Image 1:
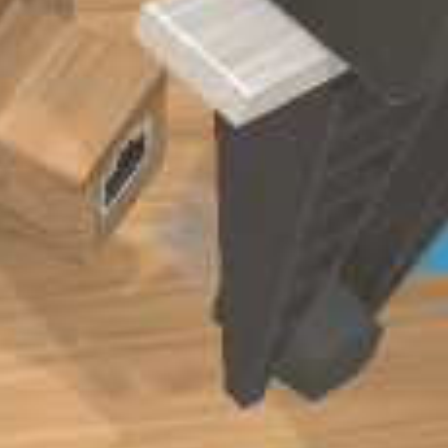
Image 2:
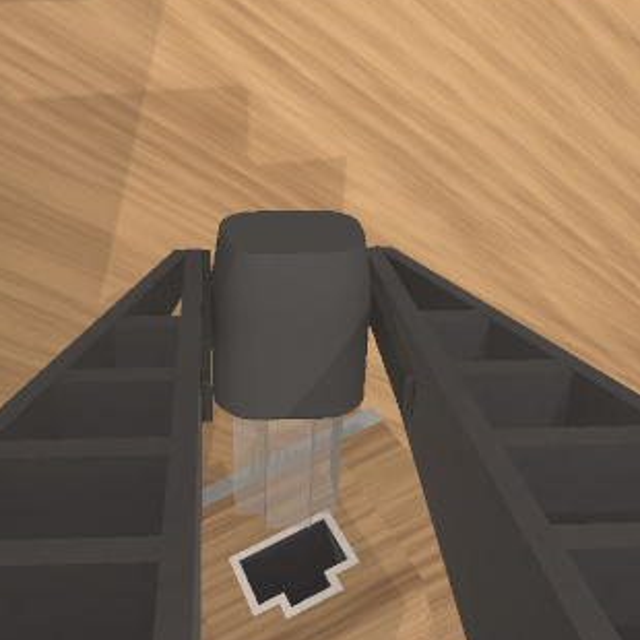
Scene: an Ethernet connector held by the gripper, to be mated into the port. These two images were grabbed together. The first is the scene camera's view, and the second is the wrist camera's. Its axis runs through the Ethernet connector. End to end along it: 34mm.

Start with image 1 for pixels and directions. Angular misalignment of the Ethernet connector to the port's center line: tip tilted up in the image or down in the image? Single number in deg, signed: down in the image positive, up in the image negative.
-15.1

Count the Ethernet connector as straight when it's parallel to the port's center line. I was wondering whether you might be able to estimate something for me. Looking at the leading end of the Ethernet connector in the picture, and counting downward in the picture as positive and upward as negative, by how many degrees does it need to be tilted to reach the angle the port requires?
+15.1°

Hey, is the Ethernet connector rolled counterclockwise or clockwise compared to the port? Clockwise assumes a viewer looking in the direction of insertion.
clockwise

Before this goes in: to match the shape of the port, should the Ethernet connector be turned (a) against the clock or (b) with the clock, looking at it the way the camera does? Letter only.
a

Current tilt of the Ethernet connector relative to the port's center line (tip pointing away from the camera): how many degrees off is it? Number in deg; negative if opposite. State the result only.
6.9

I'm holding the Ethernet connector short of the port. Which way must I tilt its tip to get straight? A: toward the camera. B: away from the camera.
A

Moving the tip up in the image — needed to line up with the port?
yes

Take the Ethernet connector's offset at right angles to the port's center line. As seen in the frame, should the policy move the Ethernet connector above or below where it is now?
Above

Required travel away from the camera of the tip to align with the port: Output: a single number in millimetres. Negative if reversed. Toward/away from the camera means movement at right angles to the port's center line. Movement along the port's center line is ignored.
0

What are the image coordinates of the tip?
(178, 210)

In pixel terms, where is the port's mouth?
(125, 169)

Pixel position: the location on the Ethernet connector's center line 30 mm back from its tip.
(325, 345)

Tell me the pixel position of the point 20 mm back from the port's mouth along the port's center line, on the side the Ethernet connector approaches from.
(244, 227)

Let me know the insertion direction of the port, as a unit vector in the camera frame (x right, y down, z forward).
[-0.84, -0.34, 0.42]

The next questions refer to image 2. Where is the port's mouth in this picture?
(292, 560)

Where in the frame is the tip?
(284, 494)

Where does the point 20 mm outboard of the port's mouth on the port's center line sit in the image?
(252, 448)

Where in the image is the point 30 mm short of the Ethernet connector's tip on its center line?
(290, 266)

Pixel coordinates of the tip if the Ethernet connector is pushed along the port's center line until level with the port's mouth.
(302, 548)

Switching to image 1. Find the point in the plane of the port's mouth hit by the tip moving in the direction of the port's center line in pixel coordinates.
(119, 181)

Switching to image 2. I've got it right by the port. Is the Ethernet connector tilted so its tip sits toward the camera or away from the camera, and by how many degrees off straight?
Tip toward the camera, 4.7°

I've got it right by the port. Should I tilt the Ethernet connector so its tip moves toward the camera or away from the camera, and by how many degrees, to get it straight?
Tip away from the camera, 4.7°
